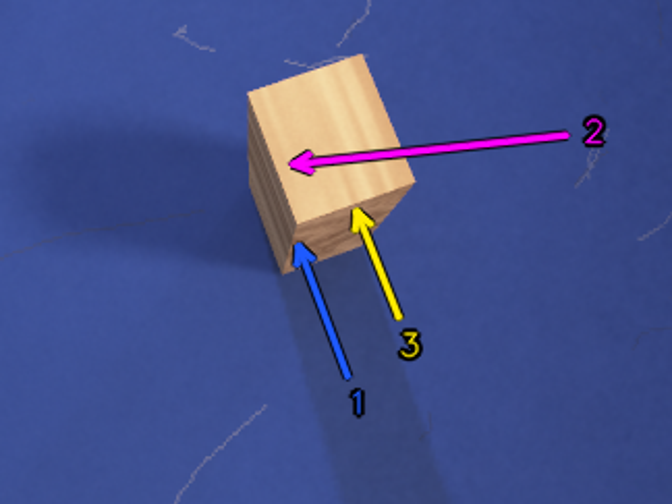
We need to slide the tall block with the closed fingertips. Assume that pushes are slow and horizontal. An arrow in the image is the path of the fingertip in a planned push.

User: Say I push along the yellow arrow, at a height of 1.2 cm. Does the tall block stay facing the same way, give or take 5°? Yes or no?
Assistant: No
